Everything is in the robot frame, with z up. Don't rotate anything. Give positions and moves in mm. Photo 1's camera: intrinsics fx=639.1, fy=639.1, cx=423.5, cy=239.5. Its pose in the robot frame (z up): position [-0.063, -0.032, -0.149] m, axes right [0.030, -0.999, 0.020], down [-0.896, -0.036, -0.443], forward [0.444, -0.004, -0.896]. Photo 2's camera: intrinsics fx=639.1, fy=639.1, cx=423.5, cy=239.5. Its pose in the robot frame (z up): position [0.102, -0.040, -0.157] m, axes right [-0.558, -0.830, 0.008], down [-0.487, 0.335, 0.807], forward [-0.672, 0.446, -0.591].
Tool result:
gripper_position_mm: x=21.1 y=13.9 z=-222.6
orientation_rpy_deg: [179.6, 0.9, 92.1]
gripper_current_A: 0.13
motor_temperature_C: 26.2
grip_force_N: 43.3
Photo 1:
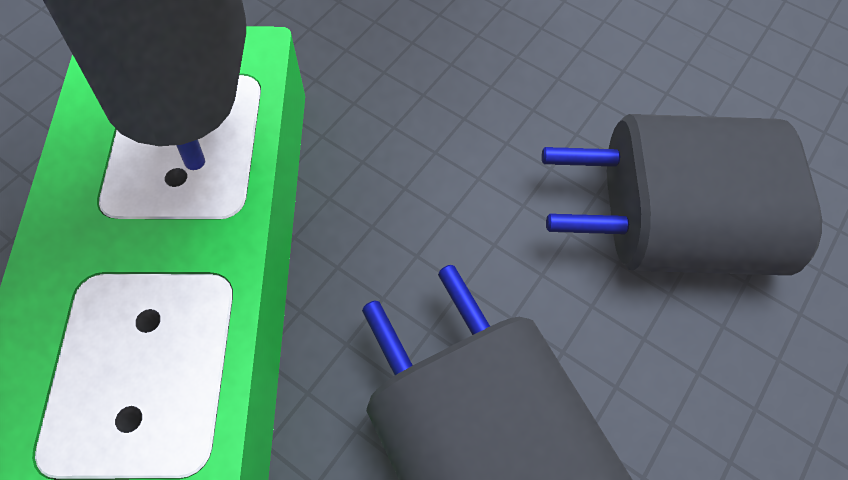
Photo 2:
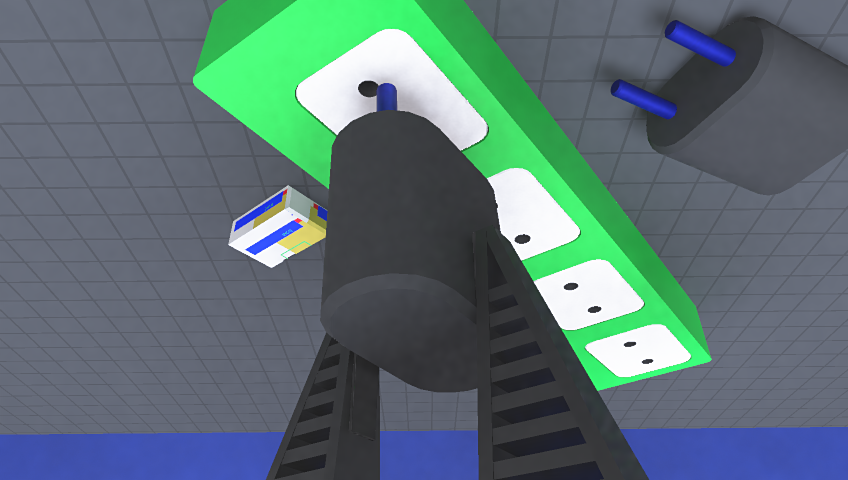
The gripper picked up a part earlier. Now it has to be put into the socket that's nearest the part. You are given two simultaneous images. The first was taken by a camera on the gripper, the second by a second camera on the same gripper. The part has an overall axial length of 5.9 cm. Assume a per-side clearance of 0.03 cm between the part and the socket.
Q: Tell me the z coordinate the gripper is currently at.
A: -222.6

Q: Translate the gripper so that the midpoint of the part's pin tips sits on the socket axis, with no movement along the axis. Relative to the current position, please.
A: x=-0.6 y=5.6 z=0.0

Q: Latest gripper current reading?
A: 0.13 A
